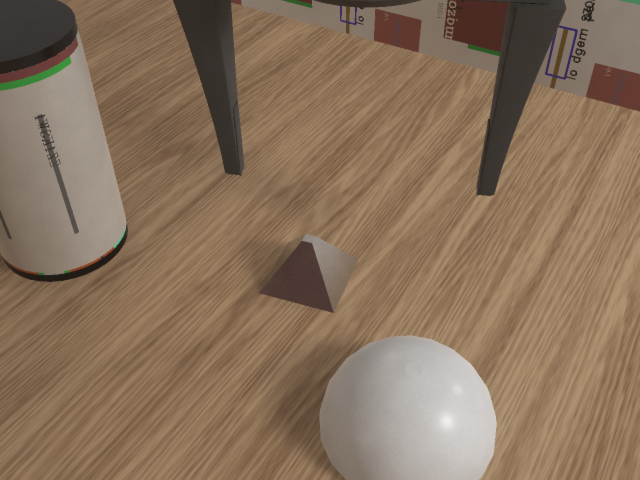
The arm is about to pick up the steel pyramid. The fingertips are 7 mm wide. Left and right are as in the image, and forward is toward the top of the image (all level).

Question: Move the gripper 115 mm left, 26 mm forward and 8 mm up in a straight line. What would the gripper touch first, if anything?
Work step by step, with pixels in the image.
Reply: Path of the gripper's tip: (357, 180) to (114, 136)
Height above the table: 60 mm to 68 mm
After 60 mm, a finger hits the can at (67, 31).
Answer: The can
